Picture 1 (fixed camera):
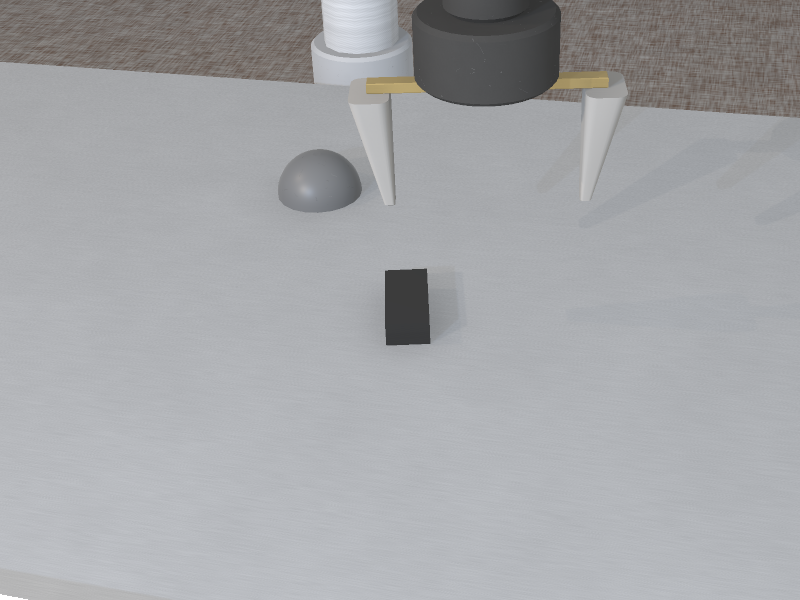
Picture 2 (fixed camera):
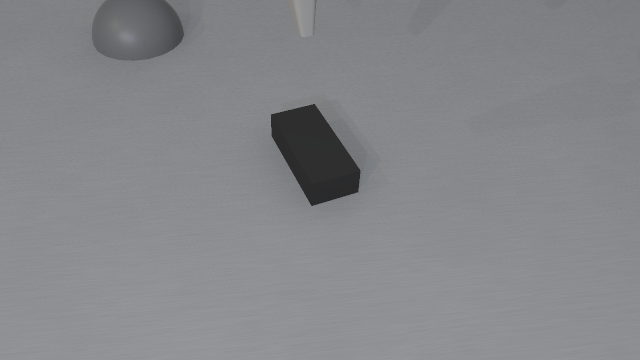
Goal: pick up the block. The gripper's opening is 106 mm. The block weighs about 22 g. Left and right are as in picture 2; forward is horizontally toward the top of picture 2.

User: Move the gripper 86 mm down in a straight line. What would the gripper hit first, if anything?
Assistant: The block
